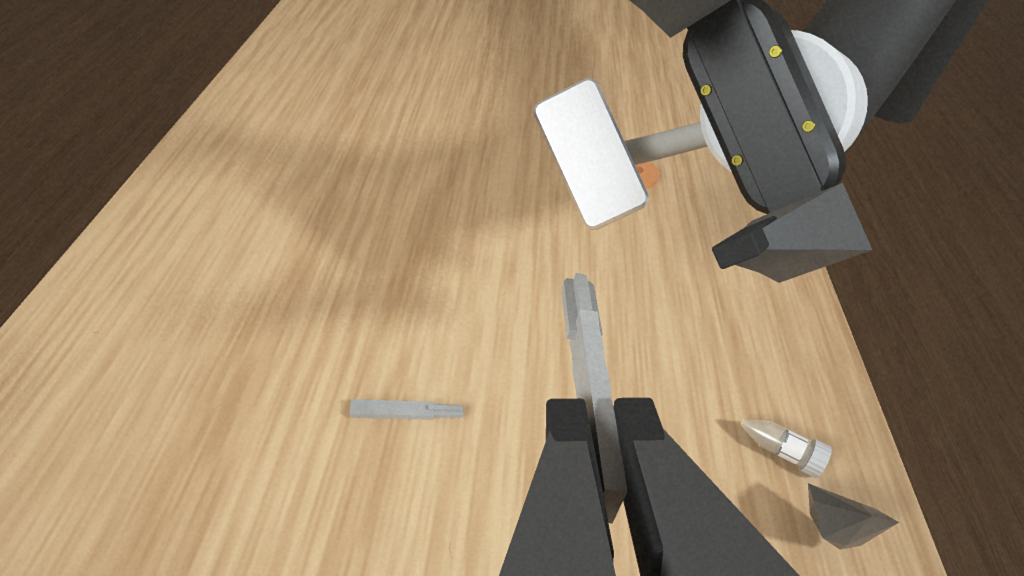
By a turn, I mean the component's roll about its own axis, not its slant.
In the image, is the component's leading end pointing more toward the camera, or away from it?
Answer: Away

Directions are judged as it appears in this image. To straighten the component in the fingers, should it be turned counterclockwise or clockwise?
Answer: Counterclockwise

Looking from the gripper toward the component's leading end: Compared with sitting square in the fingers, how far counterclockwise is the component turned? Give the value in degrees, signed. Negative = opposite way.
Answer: -10
